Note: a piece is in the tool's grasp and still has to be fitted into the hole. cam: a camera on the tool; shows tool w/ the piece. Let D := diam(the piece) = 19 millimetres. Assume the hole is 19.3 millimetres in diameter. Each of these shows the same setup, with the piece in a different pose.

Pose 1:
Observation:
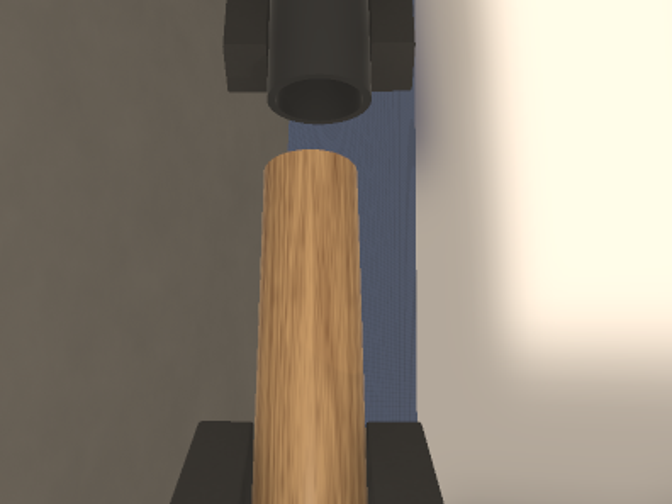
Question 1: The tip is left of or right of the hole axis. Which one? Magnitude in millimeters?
2 mm left
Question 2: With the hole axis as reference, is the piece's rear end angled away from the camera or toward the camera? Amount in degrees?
6° toward
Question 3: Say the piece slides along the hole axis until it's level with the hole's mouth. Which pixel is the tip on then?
[310, 91]

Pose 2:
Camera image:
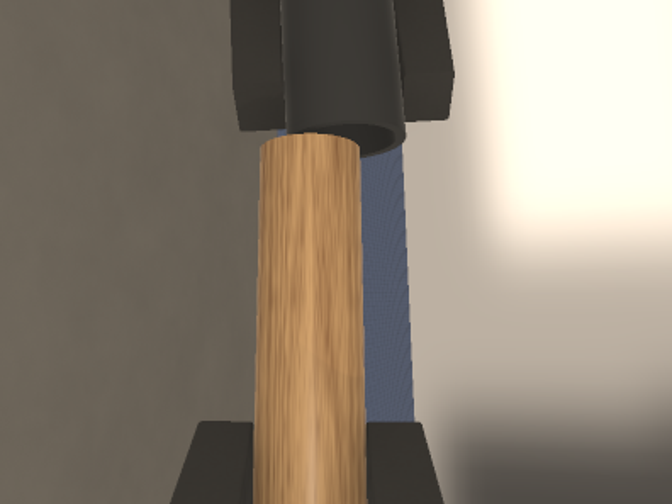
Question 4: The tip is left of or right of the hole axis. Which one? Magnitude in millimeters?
7 mm left
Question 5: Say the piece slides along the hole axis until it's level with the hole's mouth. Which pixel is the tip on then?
[309, 143]
